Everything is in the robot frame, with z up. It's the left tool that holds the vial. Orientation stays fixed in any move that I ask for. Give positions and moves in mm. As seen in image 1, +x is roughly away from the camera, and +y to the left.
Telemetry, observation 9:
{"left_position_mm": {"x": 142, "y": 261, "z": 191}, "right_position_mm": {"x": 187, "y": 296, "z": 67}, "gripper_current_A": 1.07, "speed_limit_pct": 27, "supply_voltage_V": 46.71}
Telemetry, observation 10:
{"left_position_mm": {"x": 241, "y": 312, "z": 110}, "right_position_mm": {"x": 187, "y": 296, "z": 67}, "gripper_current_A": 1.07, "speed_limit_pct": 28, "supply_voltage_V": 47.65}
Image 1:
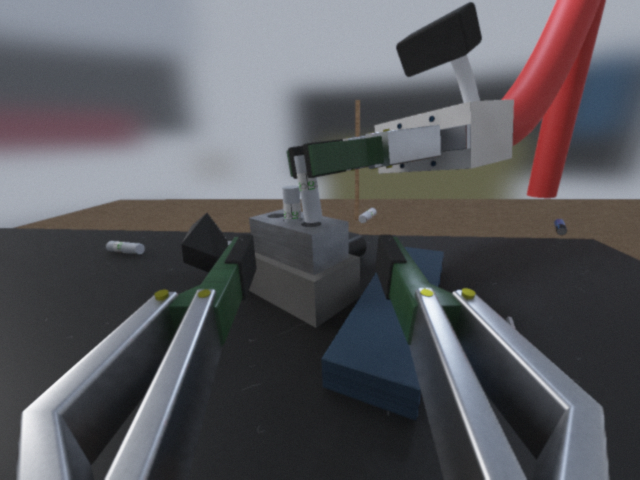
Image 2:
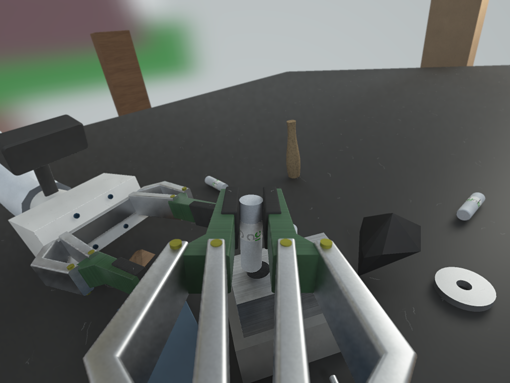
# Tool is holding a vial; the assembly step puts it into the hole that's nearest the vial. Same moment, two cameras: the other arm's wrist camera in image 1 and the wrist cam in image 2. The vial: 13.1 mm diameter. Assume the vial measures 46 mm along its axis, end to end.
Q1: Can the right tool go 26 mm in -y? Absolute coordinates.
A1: {"x": 187, "y": 270, "z": 67}
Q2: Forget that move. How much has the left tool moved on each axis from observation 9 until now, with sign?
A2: {"x": 99, "y": 51, "z": -81}
